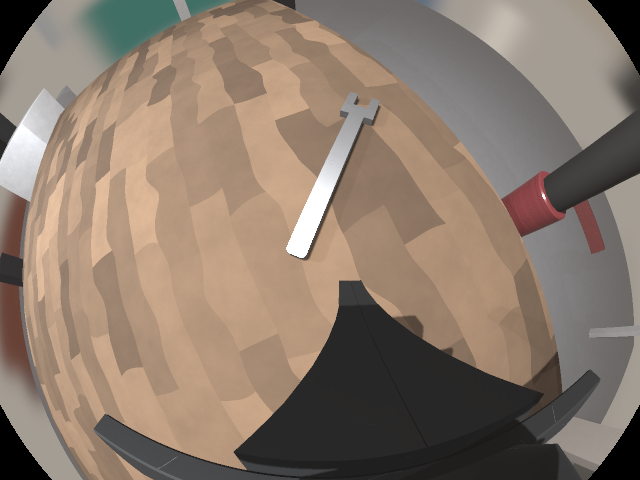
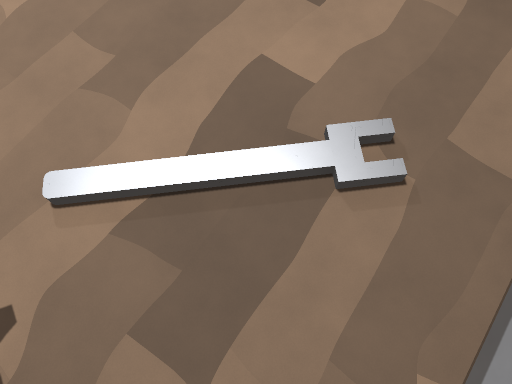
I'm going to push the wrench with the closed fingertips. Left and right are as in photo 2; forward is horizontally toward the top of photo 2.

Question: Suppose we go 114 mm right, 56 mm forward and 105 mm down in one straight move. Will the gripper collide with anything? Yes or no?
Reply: Yes
